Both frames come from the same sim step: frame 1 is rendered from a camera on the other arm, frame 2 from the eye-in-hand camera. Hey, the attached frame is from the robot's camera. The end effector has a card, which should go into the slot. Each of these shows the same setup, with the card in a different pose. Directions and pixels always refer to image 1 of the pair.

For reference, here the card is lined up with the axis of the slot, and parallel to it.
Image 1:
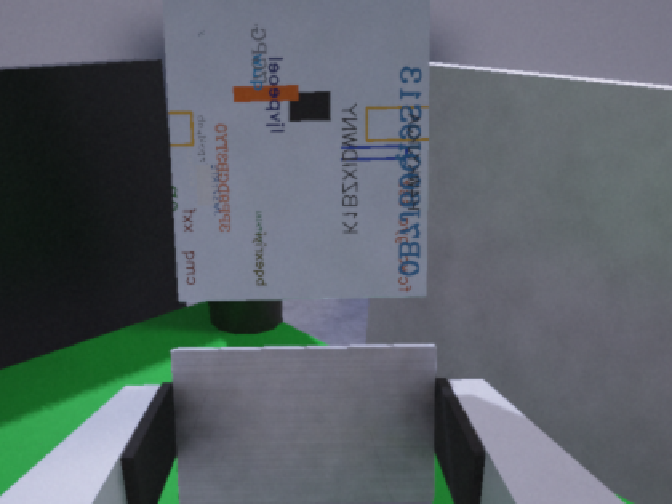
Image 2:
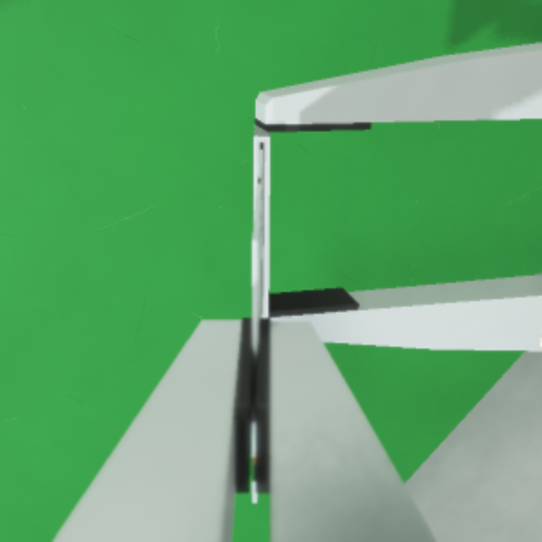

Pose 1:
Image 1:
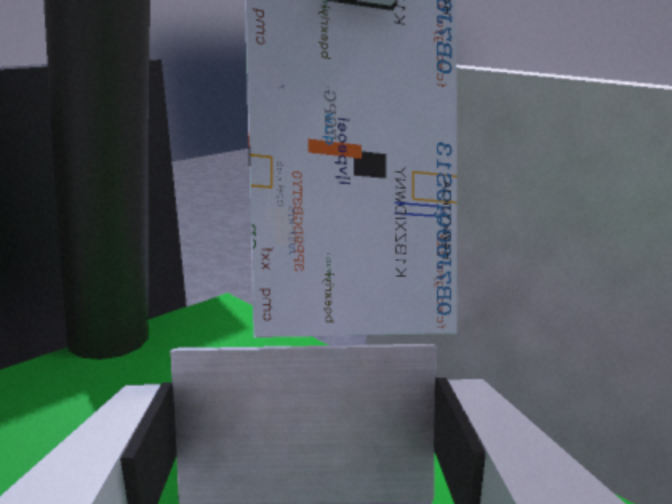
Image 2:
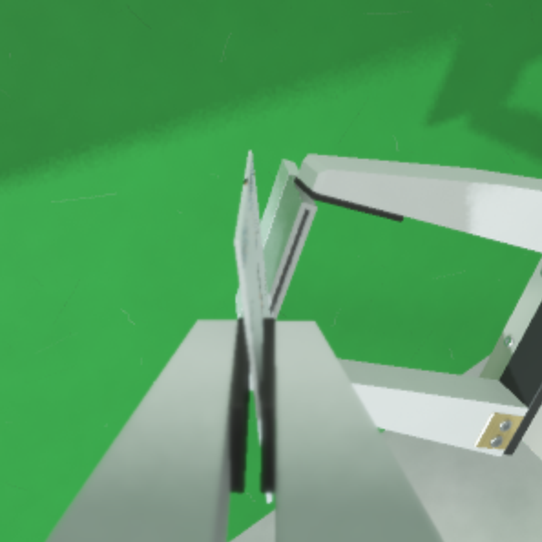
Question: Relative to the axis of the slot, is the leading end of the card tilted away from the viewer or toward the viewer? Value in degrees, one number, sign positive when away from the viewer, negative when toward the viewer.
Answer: -4.8
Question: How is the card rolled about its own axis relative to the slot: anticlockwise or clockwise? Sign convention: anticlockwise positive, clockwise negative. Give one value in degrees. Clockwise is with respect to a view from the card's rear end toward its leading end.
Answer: 24.4
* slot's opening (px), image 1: (303, 347)
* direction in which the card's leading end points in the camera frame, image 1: [0.02, 1.00, 0.08]

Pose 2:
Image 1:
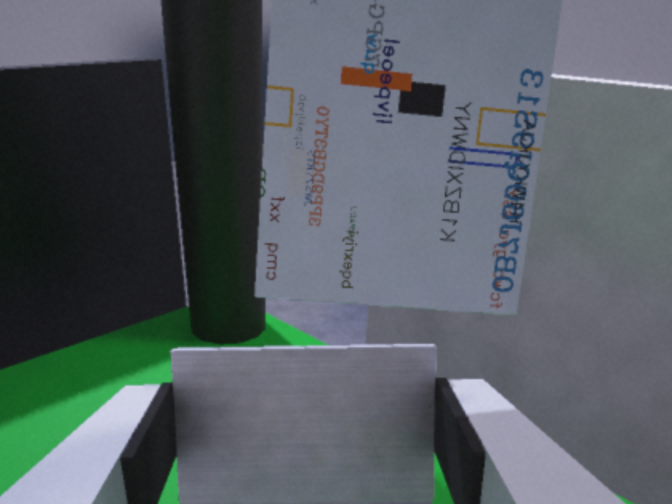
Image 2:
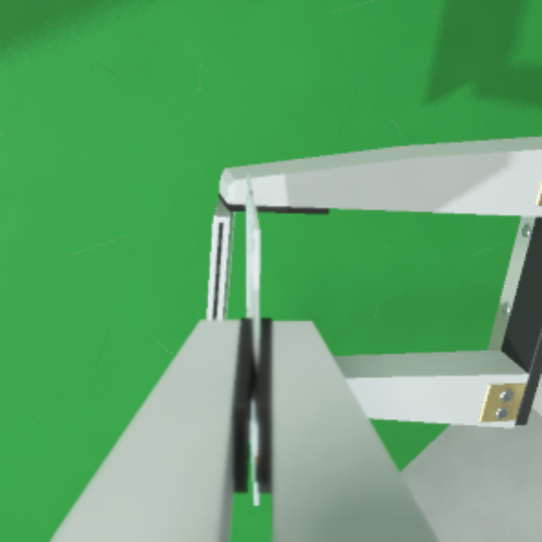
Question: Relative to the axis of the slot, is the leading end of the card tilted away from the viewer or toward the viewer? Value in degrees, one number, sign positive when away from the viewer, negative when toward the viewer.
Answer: 2.0
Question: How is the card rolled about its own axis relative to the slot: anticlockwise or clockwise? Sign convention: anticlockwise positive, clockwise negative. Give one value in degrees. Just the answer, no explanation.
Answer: 5.0
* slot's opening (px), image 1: (303, 347)
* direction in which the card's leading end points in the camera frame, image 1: [-0.08, 0.98, 0.20]

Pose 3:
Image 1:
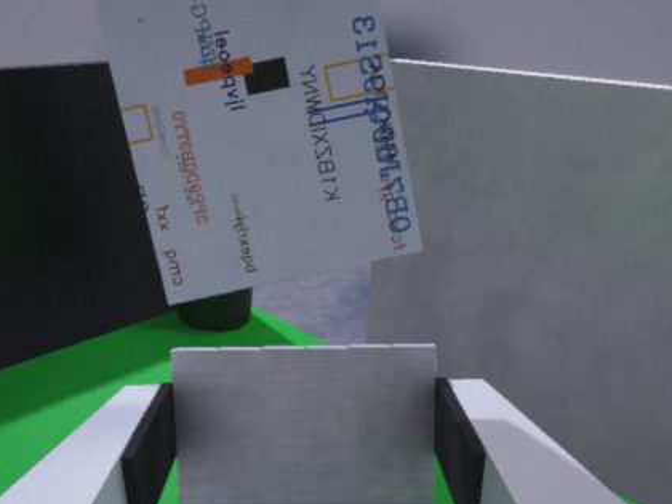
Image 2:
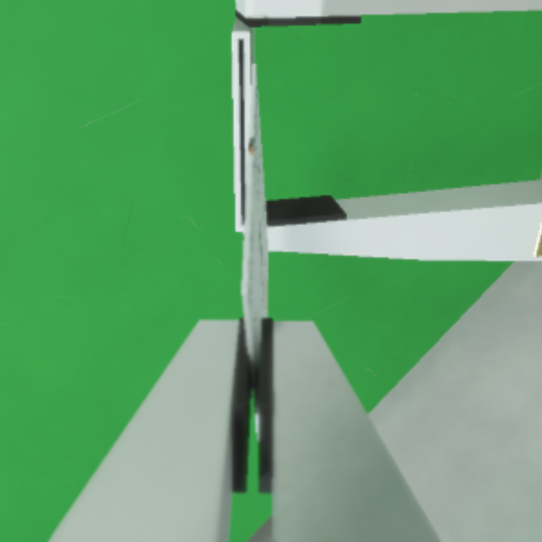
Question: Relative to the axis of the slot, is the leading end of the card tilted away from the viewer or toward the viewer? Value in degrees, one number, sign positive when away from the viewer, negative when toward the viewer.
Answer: -0.2
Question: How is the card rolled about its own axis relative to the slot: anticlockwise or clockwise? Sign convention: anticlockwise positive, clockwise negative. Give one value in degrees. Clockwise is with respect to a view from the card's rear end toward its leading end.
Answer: 3.6
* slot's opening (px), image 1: (303, 347)
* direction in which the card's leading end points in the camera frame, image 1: [0.21, 0.96, 0.16]

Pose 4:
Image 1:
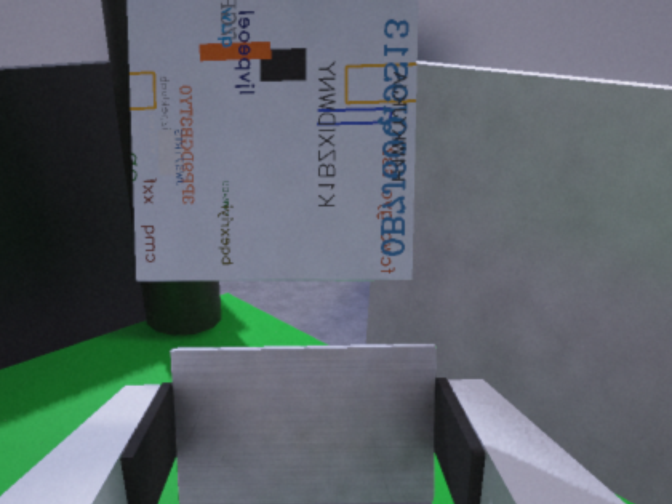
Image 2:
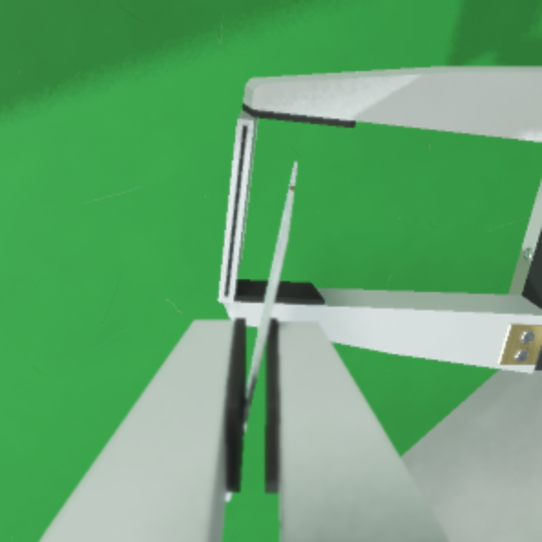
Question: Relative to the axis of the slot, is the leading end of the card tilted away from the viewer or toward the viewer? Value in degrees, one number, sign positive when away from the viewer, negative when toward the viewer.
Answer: -2.2
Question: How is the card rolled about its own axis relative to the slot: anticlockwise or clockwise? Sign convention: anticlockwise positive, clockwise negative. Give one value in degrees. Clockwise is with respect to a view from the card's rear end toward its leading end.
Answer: -4.2
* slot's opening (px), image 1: (303, 347)
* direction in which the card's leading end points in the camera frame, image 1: [0.00, 0.99, 0.13]
